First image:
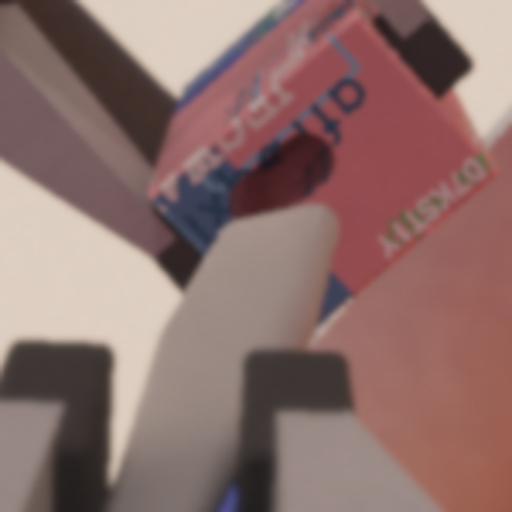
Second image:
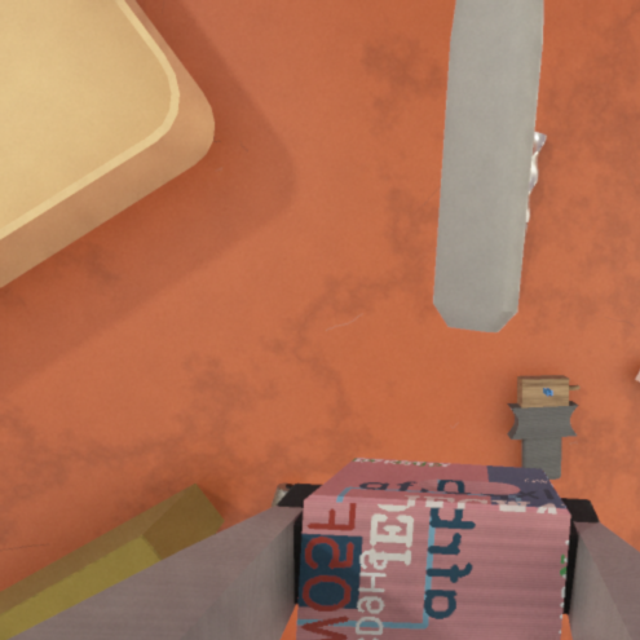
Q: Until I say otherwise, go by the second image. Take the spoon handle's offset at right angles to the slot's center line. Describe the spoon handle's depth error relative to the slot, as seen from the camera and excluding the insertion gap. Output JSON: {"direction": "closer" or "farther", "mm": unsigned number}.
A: {"direction": "closer", "mm": 2}
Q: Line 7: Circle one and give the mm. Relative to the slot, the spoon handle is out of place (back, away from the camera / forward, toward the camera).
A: Forward, toward the camera, 2 mm
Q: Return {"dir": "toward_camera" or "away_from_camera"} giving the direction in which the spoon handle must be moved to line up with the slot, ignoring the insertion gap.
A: {"dir": "away_from_camera"}
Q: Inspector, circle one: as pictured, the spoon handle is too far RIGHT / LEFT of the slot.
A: Left
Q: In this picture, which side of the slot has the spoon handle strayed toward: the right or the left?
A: It has strayed toward the left.
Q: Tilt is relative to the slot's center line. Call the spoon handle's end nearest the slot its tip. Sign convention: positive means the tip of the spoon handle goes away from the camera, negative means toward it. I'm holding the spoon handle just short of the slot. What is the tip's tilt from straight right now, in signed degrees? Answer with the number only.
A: 7
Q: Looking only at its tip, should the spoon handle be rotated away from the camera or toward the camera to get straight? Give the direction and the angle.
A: Toward the camera, 7°
